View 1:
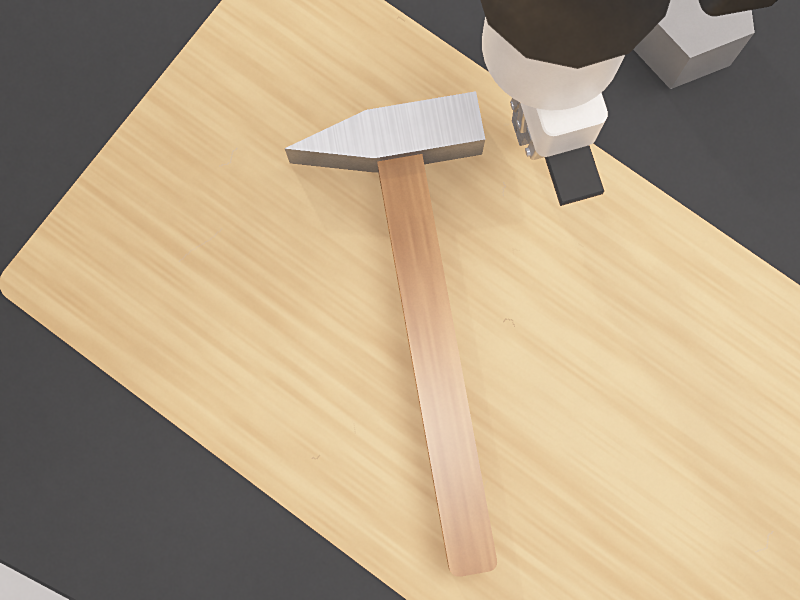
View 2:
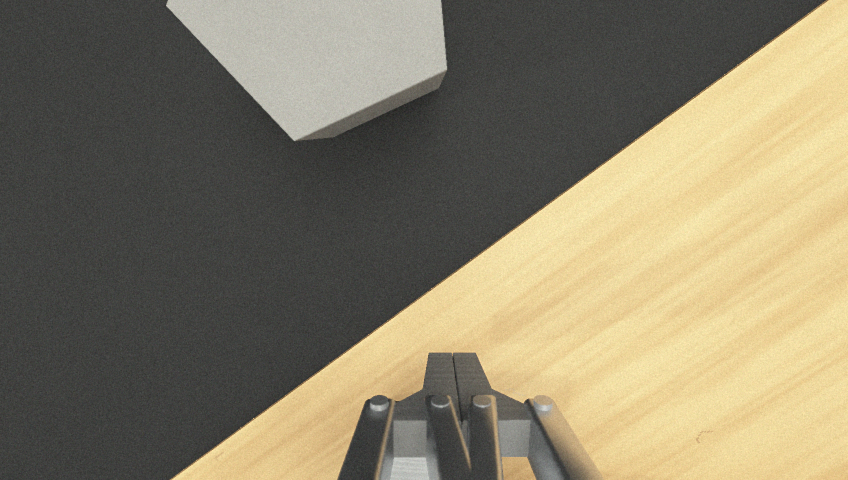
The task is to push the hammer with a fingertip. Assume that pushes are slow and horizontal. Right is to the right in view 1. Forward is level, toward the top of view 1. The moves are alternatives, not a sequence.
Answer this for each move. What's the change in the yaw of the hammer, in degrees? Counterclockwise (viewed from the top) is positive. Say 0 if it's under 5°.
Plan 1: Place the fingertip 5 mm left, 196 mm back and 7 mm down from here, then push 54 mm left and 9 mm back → -14
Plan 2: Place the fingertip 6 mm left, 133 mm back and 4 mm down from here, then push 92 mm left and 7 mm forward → -34
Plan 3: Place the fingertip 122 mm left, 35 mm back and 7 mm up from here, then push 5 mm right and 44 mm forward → -26
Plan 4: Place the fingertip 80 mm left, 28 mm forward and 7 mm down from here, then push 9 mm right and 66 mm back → 23
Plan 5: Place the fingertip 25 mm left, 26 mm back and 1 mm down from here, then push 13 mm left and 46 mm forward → 42
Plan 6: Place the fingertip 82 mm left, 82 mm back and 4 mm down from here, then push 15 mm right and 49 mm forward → 9
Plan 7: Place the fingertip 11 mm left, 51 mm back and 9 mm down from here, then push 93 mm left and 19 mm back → -54
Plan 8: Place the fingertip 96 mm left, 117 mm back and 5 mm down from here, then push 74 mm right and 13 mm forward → 25
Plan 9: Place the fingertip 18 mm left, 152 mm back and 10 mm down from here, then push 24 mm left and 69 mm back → -9
